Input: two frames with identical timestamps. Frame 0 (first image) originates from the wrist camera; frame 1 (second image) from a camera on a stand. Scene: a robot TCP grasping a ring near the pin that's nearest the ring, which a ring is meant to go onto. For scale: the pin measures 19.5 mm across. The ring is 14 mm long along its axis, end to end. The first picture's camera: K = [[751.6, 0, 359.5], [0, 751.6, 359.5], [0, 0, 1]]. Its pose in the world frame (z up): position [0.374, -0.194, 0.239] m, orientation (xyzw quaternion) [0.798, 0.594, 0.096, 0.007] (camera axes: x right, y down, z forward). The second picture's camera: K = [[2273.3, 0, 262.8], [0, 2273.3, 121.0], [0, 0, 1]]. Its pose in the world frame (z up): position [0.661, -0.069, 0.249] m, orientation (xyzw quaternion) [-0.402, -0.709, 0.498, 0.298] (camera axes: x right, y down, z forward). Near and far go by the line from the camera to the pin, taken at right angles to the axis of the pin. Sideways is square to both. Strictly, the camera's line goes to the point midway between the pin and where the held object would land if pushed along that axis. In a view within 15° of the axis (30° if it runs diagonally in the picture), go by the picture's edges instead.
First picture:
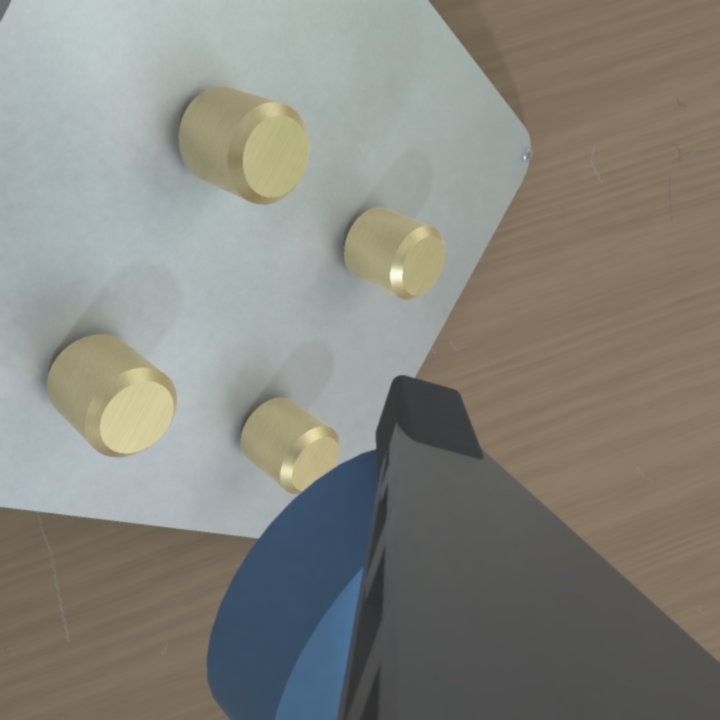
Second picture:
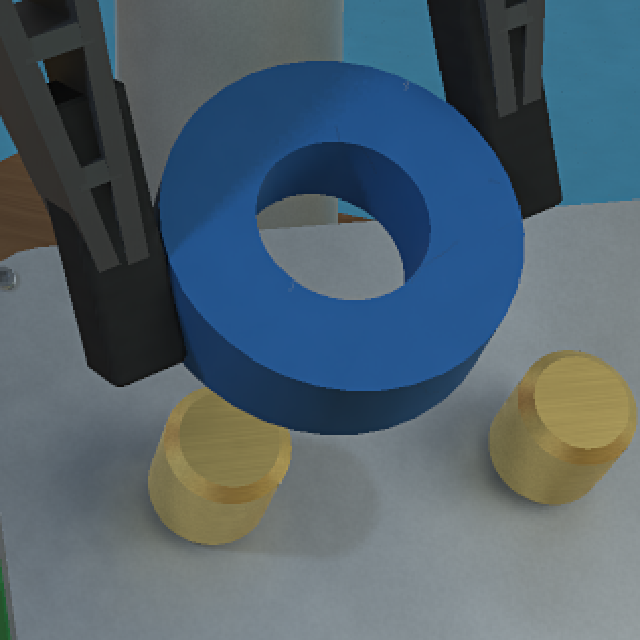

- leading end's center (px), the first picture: (340, 584)
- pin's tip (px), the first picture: (138, 417)
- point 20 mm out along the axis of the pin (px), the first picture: (193, 468)
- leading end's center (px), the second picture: (320, 270)
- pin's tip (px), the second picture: (230, 438)
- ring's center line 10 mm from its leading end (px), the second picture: (337, 234)
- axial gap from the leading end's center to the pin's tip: 57.5 mm
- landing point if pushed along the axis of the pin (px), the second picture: (241, 442)
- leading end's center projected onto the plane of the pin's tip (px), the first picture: (145, 411)
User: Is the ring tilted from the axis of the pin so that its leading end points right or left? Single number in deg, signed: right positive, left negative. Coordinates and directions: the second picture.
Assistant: 0
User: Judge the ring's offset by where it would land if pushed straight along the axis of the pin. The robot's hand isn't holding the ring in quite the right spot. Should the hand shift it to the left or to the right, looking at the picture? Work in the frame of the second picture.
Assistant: It should shift it to the left.
